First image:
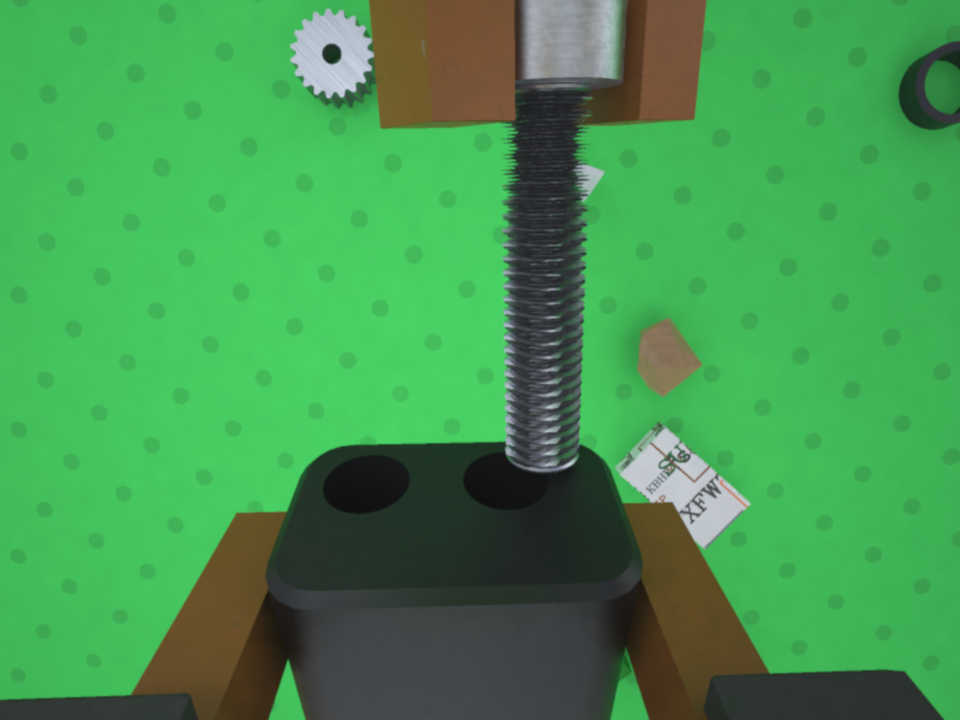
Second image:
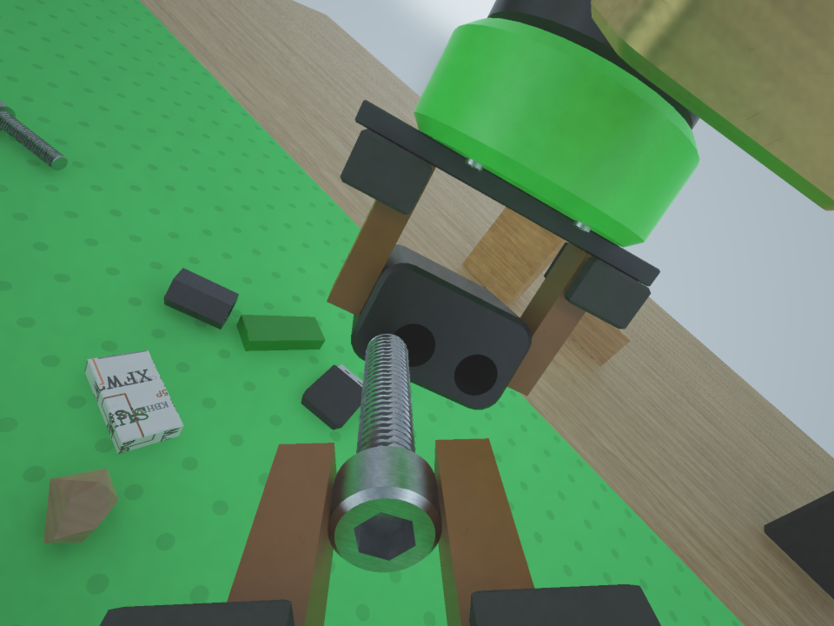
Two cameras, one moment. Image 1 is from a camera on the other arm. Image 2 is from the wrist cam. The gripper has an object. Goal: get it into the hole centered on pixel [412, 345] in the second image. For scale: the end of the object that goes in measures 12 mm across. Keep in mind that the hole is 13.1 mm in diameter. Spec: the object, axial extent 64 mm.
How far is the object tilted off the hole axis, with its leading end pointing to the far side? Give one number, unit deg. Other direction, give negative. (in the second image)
-7
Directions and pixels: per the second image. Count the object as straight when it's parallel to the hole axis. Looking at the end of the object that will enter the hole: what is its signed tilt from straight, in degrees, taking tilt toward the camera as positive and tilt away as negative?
7°
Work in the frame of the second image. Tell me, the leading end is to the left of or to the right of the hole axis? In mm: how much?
left, 7.6 mm
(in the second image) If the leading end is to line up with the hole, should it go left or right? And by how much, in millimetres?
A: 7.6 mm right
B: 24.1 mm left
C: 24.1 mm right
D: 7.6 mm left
A
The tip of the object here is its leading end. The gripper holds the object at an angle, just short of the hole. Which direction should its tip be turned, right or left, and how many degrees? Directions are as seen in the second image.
Left, 4 degrees
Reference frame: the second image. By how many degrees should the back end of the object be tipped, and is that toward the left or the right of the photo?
4°, toward the right.
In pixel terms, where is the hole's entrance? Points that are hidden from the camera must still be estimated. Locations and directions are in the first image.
[505, 479]
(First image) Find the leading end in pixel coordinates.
[542, 455]
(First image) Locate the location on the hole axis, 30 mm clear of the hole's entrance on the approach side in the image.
[511, 297]
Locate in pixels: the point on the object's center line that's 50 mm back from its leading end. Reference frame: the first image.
[545, 113]
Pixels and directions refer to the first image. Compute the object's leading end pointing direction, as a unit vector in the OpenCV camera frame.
[0.03, 0.93, 0.36]
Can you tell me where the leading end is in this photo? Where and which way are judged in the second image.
[386, 351]
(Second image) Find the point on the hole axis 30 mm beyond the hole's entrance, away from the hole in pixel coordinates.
[424, 389]
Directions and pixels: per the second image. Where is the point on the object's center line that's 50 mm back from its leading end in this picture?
[385, 475]
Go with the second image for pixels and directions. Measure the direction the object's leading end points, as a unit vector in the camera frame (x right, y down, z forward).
[-0.05, -0.39, 0.92]
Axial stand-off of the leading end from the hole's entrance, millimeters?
0.9 mm
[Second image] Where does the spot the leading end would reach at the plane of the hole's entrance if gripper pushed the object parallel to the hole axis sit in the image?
[386, 350]
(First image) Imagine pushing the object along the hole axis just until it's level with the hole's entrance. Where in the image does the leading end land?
[541, 459]
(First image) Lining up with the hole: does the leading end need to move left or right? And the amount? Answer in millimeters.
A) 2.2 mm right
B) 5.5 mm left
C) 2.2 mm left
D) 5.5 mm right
B
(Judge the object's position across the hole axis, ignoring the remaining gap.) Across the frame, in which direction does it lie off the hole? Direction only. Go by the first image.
right
